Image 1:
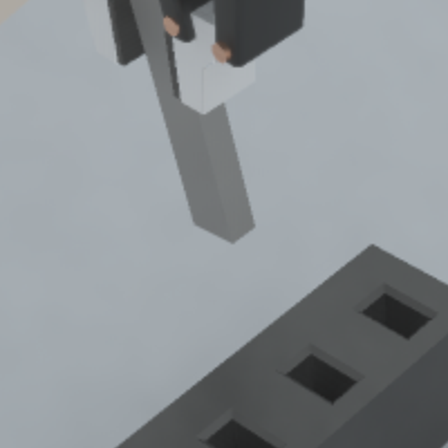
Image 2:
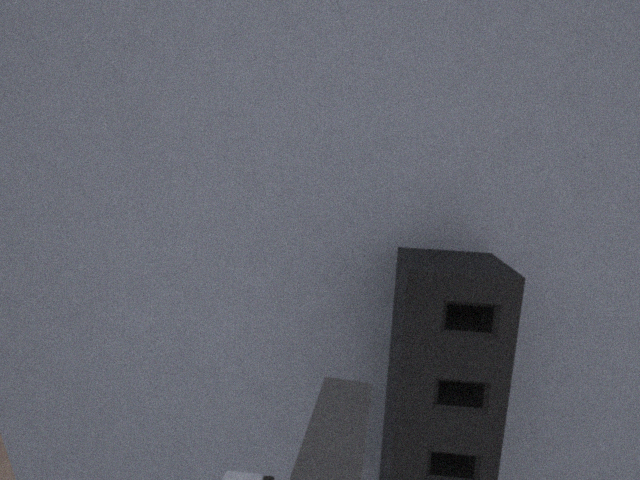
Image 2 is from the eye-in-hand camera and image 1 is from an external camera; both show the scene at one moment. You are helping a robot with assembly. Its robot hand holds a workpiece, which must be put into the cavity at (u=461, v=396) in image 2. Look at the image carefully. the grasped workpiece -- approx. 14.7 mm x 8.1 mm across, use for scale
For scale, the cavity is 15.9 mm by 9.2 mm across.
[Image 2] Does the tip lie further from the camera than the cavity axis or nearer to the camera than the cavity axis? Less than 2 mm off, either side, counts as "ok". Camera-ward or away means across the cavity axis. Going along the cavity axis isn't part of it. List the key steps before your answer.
Image 2: tip at (348, 391), cavity at (461, 396)
Image 1: tip at (225, 227), cavity at (320, 373)
Let g be the gap along the axis, d the offset away from image 2's camera, and s the offset to the right in image 2
s ≈ -35.9 mm
In image 2 it looks -12.2 mm out along the axis: 0.52 g + 0.84 d + 0.17 s = -12.2
In image 1 it looks 40.1 mm out along the axis: 0.7 g - 0.6 d - 0.39 s = 40.1
Solving: g = 20.3 mm, d = -19.8 mm
Answer: nearer
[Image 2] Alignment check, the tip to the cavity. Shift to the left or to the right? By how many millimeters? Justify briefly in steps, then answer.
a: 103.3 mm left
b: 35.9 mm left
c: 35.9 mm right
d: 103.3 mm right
Tip at (348, 391), cavity at (461, 396)
Gap along the axis ≈ 20.4 mm
Pushed straight in, it lands at (349, 361)
Its miss has a component of 102.9 px to the left
Scale that way ≈ 2.87 px/mm
Offset = 102.9 / 2.87 = 35.9 mm
Answer: c
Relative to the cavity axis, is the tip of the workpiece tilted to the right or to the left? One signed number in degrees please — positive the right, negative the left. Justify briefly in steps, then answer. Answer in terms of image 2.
Tip at (348, 391)
30 mm back along its center line: (333, 453)
If it were straight, that would be at (344, 453)
The difference has a component of 11.2 px to the left
At about 4.03 px/mm, that's 11.2 / 4.03 = 2.8 mm
Its back end leans asin(2.8 / 30) = 5° that way, so its tip points to the right
Answer: 5
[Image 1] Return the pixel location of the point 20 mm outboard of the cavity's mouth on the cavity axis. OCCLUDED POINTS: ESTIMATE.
(313, 315)
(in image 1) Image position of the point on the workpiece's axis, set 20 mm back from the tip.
(208, 164)
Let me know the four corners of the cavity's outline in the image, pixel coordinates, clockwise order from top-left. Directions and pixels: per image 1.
(285, 369), (310, 349), (356, 376), (331, 398)
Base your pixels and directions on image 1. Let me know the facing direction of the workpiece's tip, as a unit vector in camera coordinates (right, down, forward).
[0.14, 0.72, 0.68]
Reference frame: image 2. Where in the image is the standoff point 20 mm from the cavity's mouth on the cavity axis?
(475, 430)
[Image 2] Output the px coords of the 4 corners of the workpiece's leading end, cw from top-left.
(327, 377), (370, 384), (368, 404), (325, 397)
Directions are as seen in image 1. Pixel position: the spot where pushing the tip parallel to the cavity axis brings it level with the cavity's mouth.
(235, 286)
